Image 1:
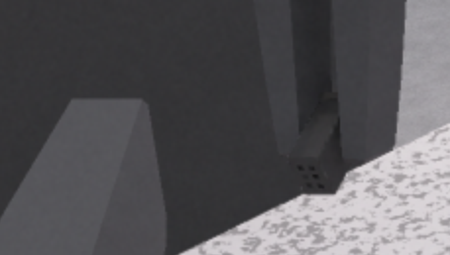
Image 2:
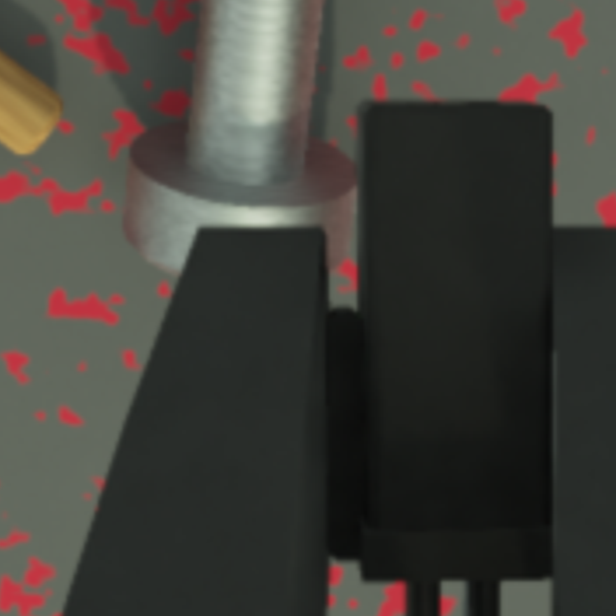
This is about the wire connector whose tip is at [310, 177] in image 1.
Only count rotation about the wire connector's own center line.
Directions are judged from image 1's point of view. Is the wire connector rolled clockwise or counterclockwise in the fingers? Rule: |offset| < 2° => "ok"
counterclockwise

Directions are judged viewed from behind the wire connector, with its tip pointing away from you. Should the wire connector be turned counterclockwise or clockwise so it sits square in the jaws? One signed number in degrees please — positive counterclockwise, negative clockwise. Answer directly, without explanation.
5

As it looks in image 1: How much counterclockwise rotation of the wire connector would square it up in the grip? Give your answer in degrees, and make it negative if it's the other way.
-5
